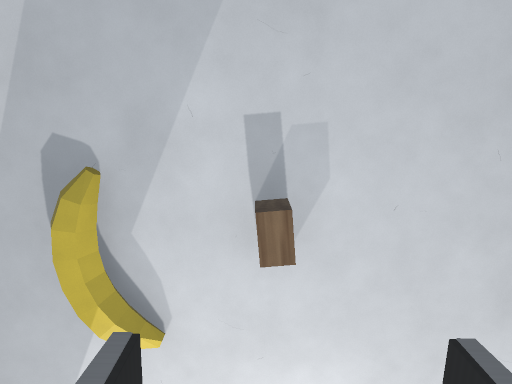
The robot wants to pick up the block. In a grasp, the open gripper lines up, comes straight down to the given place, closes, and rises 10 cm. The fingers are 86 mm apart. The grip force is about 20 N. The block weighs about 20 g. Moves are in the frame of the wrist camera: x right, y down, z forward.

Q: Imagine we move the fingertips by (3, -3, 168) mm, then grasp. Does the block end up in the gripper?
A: Yes
